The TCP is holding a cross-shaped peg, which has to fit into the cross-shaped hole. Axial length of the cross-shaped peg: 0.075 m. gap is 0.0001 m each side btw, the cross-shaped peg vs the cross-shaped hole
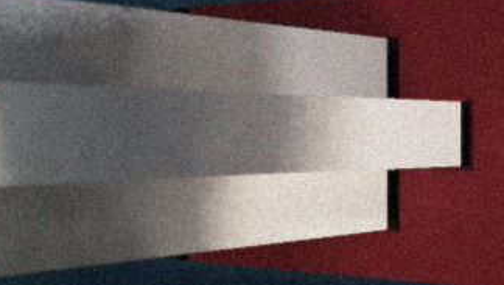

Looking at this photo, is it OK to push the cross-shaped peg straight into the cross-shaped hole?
Yes. It's lined up and straight, so slide it straight in.
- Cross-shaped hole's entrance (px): [362, 134]
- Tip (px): [354, 133]
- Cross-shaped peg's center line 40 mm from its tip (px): [60, 133]
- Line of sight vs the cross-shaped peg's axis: 22 degrees
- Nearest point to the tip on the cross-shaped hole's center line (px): [355, 134]
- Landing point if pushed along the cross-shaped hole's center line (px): [360, 133]
